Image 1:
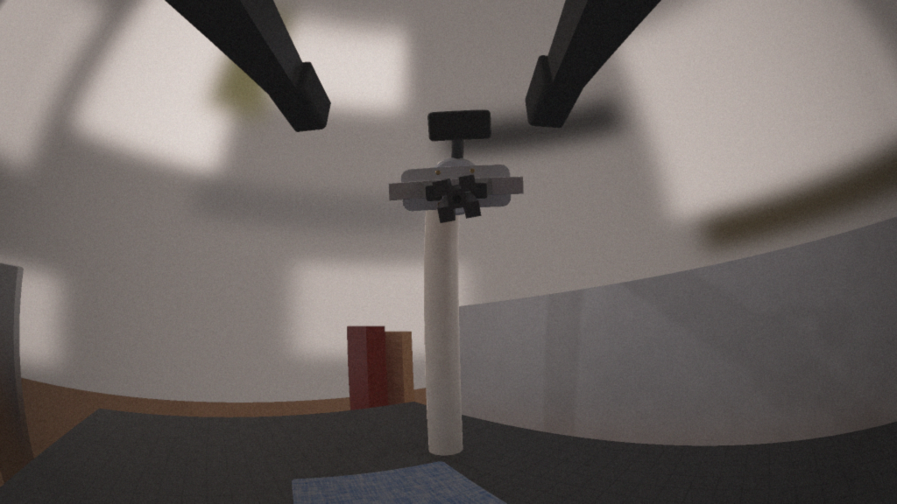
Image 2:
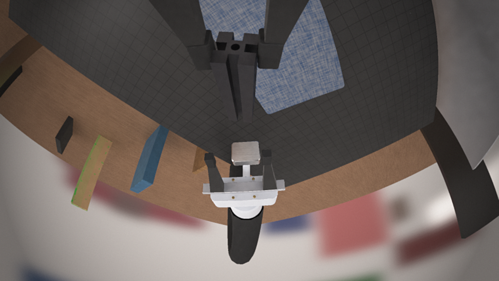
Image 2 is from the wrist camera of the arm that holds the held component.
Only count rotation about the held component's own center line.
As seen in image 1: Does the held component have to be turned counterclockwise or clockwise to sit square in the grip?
clockwise
